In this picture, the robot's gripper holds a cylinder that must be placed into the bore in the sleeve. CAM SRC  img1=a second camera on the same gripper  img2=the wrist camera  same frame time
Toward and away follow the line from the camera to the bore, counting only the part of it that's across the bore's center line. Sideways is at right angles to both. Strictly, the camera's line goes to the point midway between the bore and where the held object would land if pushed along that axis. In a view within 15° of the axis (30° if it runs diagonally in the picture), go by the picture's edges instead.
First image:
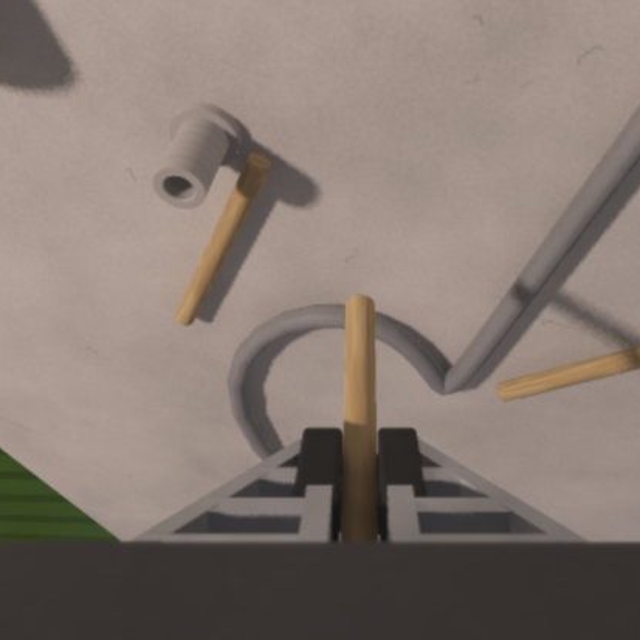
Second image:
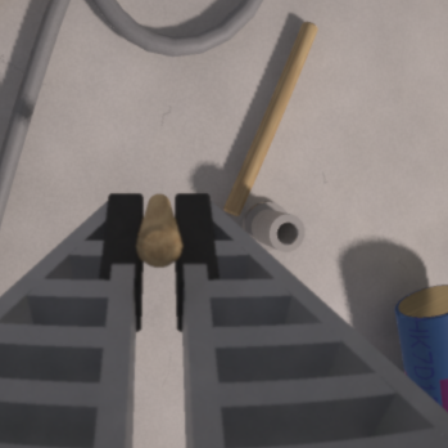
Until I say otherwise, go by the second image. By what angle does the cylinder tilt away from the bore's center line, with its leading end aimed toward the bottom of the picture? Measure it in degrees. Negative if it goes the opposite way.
-3
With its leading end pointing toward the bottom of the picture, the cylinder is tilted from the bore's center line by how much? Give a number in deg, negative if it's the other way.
-3
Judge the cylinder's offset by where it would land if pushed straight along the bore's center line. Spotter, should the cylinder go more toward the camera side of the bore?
No
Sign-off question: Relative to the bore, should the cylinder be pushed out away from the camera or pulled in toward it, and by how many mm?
Out away from the camera, 37 mm
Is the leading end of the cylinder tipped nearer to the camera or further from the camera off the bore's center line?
further
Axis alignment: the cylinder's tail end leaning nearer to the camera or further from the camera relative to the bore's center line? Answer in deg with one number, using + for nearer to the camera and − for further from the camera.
8
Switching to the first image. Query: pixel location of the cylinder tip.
(360, 301)
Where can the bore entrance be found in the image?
(179, 188)
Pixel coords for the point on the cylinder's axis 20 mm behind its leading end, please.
(359, 398)
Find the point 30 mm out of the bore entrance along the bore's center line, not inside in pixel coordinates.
(117, 313)
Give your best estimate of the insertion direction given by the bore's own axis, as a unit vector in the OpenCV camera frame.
[0.15, -0.71, 0.69]
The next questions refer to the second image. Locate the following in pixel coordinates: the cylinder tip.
(159, 204)
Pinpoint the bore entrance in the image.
(287, 233)
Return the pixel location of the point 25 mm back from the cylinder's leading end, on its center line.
(159, 216)
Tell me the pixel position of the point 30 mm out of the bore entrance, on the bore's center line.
(338, 250)
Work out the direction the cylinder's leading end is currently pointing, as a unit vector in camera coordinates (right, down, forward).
[0.00, 0.01, 1.00]
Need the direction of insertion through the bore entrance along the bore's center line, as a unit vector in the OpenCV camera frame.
[-0.15, 0.01, 0.99]
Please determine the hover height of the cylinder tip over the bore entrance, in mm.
14
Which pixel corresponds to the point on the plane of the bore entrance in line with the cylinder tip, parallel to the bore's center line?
(150, 200)
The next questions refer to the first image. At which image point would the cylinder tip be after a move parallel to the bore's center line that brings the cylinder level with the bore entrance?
(371, 245)
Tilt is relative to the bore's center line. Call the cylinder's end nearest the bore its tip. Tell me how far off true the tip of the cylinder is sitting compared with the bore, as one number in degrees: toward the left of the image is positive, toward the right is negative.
8°
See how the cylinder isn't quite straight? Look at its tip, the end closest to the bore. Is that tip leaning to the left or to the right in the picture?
Left
